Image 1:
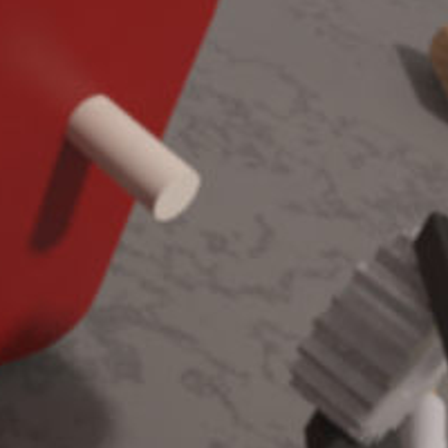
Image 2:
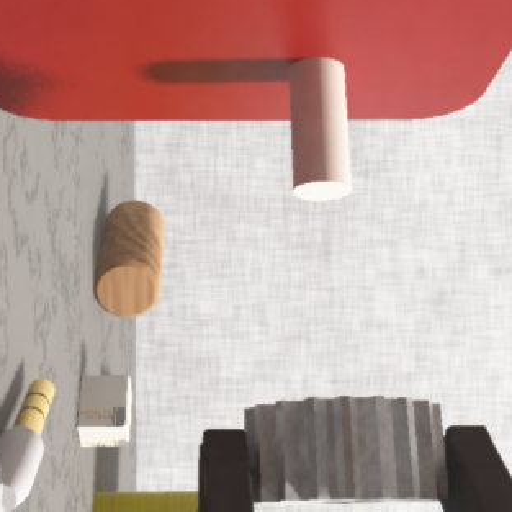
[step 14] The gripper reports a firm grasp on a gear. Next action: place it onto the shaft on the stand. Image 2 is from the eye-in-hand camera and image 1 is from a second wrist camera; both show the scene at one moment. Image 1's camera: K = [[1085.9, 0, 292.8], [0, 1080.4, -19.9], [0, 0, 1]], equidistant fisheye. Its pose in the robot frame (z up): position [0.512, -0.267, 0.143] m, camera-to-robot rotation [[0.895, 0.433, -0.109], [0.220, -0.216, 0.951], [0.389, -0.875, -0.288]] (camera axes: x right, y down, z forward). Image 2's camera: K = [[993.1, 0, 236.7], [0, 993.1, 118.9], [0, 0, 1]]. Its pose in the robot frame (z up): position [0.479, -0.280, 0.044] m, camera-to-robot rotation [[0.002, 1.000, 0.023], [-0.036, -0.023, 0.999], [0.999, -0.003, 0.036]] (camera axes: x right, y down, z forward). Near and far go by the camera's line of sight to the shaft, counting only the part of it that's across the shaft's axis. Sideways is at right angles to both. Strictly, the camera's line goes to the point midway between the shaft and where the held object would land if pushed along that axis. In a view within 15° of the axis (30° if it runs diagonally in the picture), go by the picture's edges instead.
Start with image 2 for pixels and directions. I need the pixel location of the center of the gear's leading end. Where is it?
(341, 408)
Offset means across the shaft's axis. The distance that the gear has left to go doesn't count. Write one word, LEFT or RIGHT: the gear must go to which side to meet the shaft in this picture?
LEFT
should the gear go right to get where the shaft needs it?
no
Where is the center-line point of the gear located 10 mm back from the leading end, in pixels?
(345, 481)
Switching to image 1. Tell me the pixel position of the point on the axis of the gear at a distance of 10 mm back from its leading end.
(414, 353)
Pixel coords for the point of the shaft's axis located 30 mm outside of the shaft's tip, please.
(326, 319)
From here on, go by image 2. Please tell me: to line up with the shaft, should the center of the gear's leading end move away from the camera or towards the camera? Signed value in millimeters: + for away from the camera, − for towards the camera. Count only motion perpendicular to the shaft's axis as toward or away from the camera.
-4.6
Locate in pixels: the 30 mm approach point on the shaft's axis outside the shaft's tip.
(332, 391)
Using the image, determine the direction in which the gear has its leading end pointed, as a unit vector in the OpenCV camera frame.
[-0.02, -0.92, 0.39]
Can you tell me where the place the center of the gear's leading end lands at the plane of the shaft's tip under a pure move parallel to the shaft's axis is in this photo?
(329, 200)
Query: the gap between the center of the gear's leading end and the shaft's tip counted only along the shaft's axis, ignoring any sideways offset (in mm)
32.0
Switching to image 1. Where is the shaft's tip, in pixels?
(177, 196)
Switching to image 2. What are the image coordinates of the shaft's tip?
(322, 191)
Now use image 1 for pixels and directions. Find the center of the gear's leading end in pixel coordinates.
(359, 310)
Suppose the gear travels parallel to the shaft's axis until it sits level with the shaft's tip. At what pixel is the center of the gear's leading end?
(200, 182)
